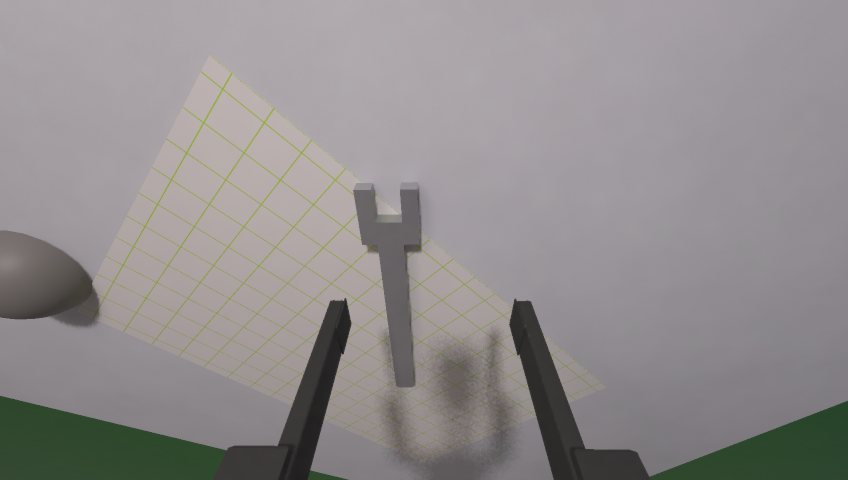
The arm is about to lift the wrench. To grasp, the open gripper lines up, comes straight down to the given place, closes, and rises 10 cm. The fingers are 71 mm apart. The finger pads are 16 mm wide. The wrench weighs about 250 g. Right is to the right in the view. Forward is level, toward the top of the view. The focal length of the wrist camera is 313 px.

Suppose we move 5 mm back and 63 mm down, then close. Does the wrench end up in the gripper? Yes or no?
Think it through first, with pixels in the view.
Open fingertips: (372, 240) and (488, 240)
Their height above the table: 6 mm
Way in: a finger hits the wrench at (371, 244).
Answer: No

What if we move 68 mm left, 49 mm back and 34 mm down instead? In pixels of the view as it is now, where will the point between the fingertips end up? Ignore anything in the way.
(319, 324)

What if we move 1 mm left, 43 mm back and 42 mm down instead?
(427, 309)

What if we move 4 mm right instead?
(439, 311)

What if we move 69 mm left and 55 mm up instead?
(195, 450)
